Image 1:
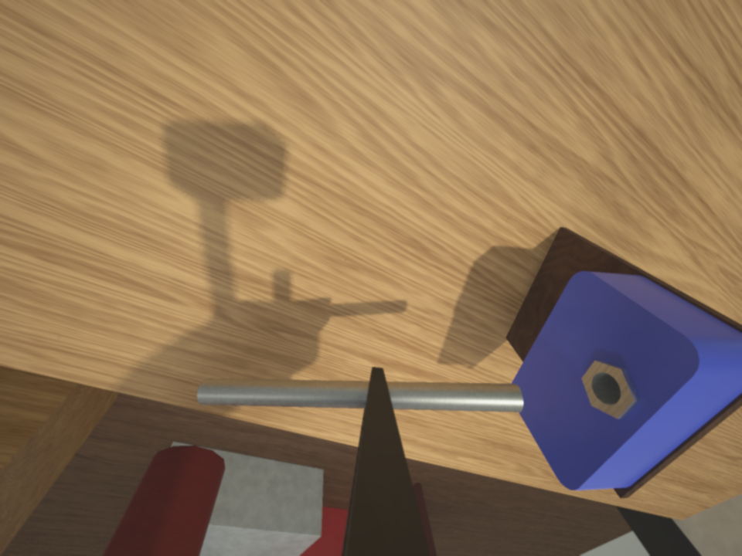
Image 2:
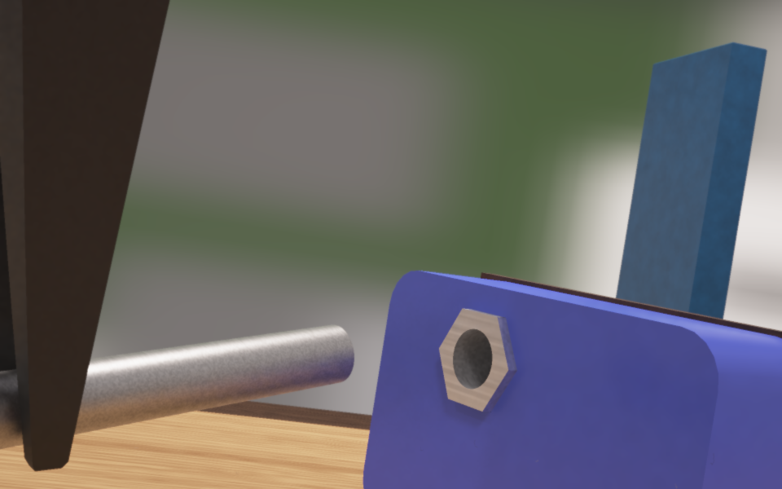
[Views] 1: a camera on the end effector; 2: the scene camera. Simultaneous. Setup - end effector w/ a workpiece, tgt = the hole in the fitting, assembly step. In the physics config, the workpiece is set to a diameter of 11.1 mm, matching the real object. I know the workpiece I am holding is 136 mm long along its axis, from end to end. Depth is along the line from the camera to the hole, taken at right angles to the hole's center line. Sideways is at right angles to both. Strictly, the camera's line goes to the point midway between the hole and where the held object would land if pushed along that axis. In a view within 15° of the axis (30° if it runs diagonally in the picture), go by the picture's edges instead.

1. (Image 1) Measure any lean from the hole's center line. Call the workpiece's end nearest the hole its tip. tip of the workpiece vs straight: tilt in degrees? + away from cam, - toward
-13°

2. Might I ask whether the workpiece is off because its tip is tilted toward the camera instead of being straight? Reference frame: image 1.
Yes

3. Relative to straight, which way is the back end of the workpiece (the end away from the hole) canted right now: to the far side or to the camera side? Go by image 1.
Far side

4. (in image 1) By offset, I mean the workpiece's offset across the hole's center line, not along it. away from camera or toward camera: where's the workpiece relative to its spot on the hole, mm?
away from camera, 4.5 mm

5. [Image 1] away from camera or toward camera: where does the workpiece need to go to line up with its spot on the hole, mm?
toward camera, 4.5 mm

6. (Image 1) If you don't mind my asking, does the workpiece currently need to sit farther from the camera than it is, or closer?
closer

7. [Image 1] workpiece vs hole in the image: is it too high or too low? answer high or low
low

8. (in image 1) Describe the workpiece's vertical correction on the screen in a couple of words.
Move it up

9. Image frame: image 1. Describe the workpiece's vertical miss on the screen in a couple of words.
Too far down
